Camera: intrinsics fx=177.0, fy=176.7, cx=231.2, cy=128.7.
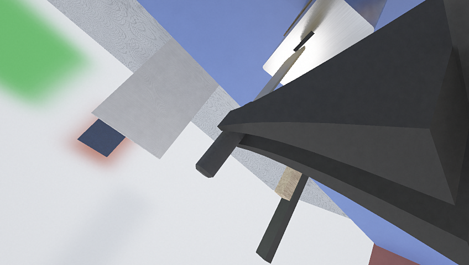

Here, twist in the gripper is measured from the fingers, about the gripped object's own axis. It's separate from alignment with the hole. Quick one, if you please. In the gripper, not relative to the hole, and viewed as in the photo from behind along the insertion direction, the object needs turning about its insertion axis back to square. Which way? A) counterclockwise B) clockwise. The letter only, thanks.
B
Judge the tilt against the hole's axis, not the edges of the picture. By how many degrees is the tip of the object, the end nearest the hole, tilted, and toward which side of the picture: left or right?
4° to the right
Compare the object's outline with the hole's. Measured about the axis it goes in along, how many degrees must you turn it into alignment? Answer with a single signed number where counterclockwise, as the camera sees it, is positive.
+8 degrees
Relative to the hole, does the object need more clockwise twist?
No.
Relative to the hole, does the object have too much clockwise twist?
Yes.
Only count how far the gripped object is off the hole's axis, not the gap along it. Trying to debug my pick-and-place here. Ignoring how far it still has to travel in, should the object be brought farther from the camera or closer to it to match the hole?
Closer
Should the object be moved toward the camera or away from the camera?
toward the camera
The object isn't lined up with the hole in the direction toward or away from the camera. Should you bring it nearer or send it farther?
Nearer
